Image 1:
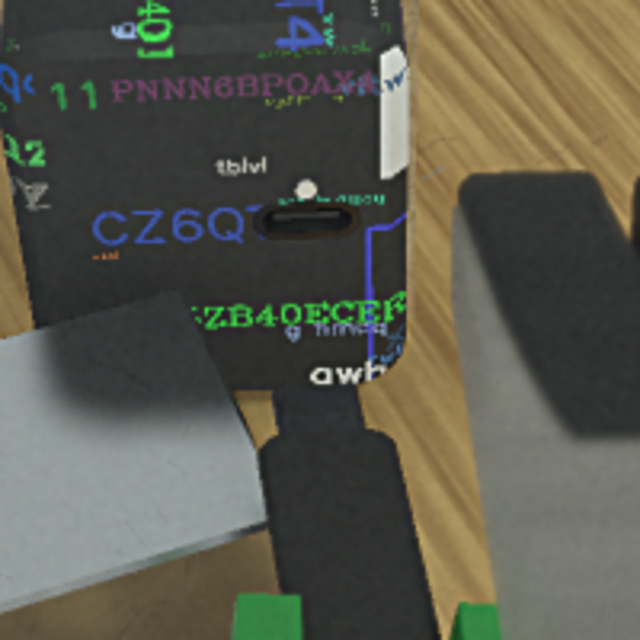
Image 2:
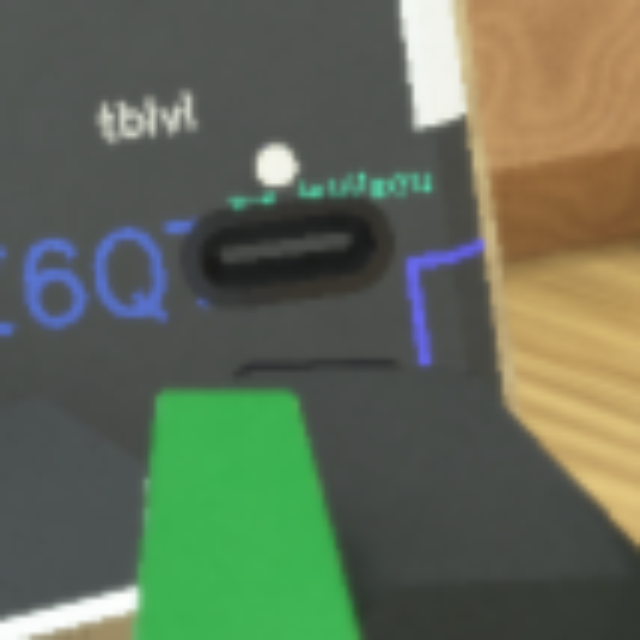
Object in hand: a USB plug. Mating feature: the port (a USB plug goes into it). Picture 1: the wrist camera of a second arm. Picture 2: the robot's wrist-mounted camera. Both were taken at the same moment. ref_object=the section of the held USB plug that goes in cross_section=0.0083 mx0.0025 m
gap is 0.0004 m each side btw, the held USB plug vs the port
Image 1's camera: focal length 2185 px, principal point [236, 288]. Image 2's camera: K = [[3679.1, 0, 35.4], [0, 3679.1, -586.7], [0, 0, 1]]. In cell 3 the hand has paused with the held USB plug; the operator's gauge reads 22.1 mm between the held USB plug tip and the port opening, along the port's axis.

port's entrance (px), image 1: [307, 220]
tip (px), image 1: [314, 392]
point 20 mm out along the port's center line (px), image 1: [312, 368]
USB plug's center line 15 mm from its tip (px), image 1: [339, 516]
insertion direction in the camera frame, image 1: [-0.01, -0.72, 0.70]
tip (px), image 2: [319, 386]
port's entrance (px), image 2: [287, 251]
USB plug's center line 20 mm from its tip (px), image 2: [413, 508]
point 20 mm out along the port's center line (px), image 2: [312, 353]
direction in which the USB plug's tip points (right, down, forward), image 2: [-0.11, 0.02, 0.99]
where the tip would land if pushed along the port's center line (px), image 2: [290, 269]
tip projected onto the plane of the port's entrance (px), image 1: [307, 227]

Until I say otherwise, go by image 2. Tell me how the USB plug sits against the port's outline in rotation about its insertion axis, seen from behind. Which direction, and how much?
Clockwise, 8 degrees

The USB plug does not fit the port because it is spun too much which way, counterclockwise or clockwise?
clockwise

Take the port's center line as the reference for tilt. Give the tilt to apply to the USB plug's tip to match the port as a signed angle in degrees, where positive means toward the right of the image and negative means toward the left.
+7°

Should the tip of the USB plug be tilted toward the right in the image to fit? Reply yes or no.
yes

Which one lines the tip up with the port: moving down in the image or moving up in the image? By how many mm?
1.0 mm up

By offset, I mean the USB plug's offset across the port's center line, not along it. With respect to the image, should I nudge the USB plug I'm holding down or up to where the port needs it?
up

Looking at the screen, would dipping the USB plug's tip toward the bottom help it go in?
No

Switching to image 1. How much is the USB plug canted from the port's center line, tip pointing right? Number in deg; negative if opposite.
-7
